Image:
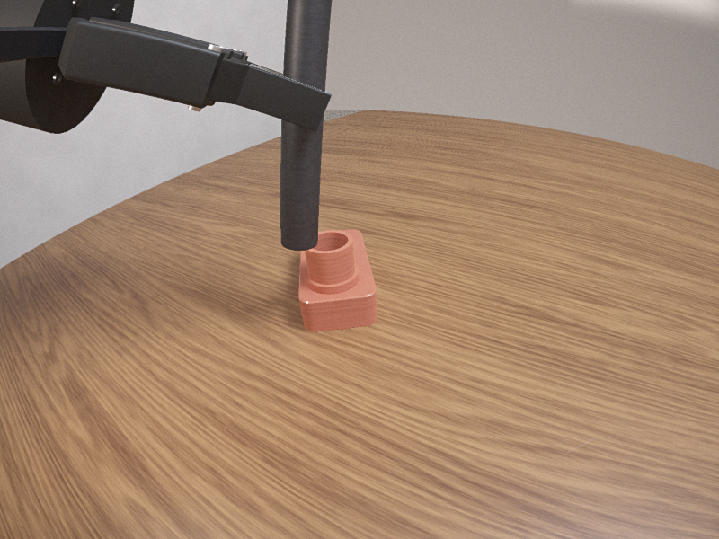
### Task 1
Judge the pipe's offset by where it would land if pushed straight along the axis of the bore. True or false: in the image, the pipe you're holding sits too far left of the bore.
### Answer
True
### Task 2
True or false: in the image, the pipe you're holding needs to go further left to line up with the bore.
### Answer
False
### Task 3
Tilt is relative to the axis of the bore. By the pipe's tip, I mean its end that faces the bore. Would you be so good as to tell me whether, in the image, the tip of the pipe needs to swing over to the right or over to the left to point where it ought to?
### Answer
It needs to swing 8° over to the right.
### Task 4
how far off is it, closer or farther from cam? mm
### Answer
closer, 13.3 mm
